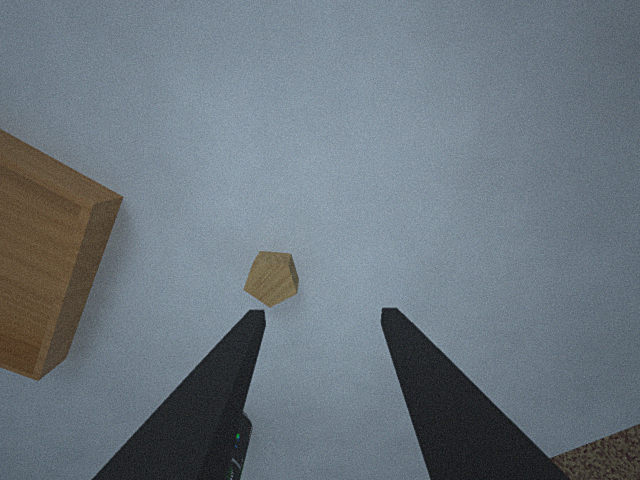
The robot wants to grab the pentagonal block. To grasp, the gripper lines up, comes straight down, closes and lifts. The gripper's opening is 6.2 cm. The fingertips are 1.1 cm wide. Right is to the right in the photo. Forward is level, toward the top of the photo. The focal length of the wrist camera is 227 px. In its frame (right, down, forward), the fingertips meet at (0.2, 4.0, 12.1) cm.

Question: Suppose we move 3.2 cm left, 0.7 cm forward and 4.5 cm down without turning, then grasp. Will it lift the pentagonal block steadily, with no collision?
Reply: Yes.
